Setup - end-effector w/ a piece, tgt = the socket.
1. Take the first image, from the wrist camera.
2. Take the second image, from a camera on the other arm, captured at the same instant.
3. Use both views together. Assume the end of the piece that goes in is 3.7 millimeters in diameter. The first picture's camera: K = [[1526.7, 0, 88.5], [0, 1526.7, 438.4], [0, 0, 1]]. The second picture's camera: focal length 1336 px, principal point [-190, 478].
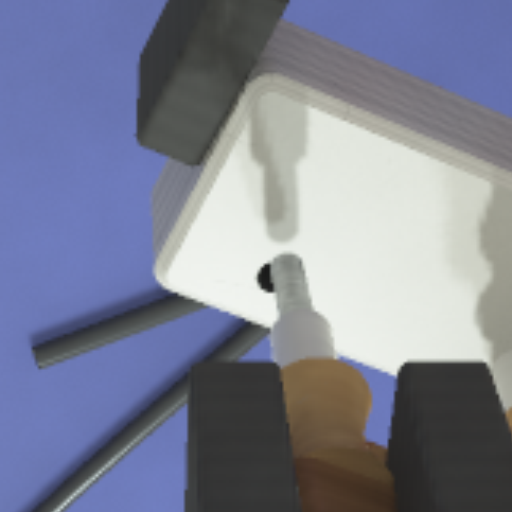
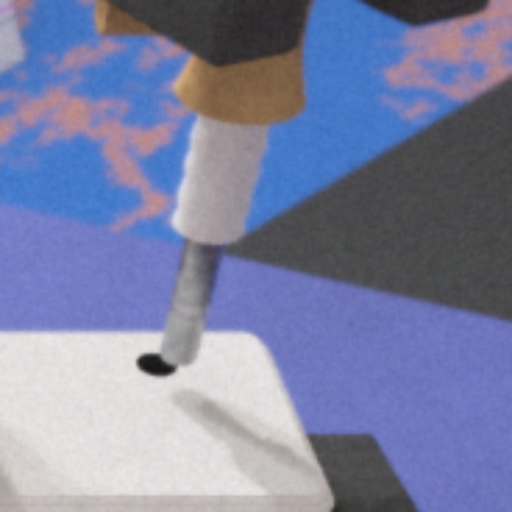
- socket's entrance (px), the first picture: [274, 277]
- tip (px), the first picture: [286, 266]
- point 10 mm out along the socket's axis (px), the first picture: [282, 324]
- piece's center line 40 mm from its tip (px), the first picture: [331, 486]
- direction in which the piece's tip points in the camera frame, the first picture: [0.01, -0.58, 0.82]
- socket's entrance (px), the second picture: [156, 364]
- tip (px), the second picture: [177, 355]
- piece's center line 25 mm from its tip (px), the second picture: [233, 118]
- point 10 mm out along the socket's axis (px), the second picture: [174, 280]
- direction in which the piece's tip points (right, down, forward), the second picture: [0.00, 0.74, 0.67]
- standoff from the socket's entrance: 4 mm
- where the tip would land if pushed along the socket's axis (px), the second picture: [171, 385]
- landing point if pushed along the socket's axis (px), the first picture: [283, 249]
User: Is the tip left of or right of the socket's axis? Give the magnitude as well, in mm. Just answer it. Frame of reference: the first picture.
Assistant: right, 1 mm
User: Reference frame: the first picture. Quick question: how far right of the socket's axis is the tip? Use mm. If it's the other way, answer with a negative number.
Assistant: 1
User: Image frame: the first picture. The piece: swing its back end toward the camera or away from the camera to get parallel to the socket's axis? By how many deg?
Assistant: away, 1 degree
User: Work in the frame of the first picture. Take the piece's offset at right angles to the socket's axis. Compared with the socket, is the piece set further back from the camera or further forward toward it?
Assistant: Further forward
